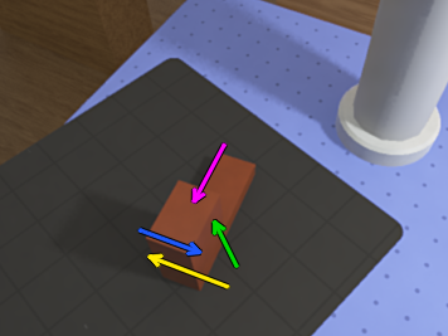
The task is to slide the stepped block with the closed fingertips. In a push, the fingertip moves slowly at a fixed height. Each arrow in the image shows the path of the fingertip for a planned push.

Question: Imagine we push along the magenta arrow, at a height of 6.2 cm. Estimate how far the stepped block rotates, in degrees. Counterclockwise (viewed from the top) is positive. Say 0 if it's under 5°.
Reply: 0
